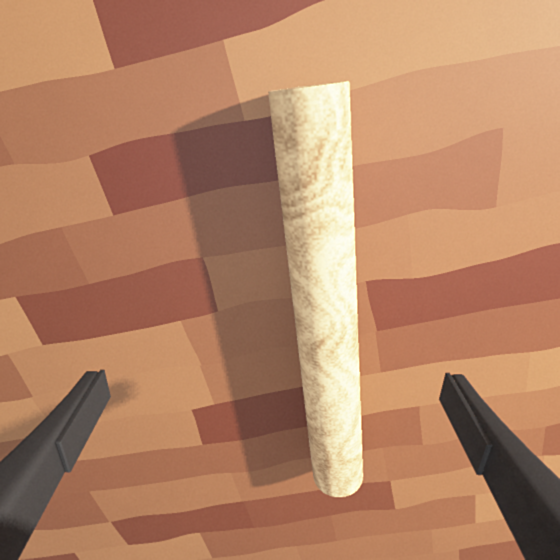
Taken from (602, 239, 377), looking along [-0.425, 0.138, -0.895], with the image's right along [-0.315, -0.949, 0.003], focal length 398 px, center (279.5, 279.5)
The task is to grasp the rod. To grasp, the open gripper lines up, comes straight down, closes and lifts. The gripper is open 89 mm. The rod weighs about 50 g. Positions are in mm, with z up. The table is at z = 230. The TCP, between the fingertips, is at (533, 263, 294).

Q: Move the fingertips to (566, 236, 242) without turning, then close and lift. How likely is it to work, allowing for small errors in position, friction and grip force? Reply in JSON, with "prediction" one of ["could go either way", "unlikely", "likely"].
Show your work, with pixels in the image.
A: Open fingertips: (191, 187) and (452, 190)
Their height above the table: 12 mm
Way in: clear.
The fingers overlap it by 13 mm from their tips.
Width at the pads: 25 mm
Once gripped, the pads press on it about 5° from head-on.
Weight: about 50 g
Center of mass: (326, 327), 56 mm horizontally from the middle of where it's gripped
The pads can hold that.
Answer: {"prediction": "likely"}

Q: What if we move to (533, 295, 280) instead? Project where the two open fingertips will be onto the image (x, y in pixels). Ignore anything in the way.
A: (34, 377) and (320, 380)

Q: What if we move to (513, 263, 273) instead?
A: (161, 383) and (426, 385)

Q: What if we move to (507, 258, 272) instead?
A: (185, 392) and (444, 394)

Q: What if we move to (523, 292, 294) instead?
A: (37, 434) and (347, 436)
